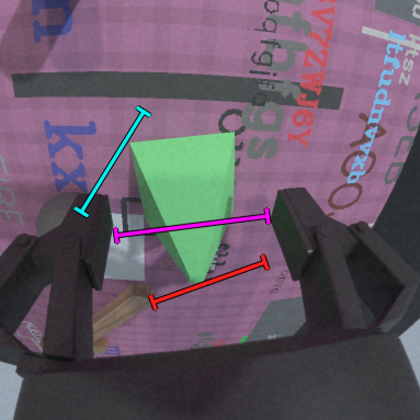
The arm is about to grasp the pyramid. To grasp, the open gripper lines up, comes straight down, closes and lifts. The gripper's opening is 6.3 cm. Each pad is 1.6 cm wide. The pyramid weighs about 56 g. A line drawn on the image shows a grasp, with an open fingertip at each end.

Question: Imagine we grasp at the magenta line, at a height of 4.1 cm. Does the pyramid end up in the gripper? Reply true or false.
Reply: true
